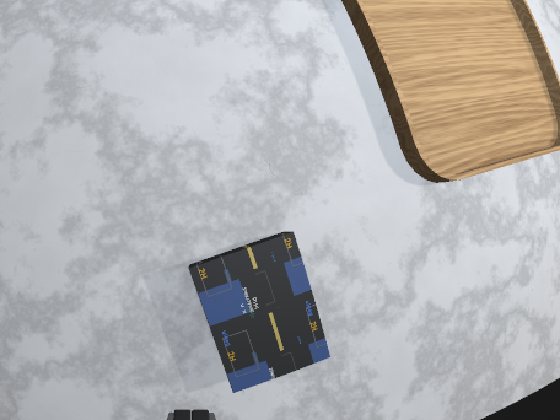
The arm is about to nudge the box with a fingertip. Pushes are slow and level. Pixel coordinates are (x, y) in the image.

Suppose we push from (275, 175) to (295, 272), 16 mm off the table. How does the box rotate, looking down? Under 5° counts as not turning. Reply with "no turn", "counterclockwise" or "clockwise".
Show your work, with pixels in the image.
In the image, it goes mostly down.
The center of mass is at (259, 311).
The push's line passes right of the center of mass.
Pushing down, right of the center of mass, turns it clockwise.
Answer: clockwise
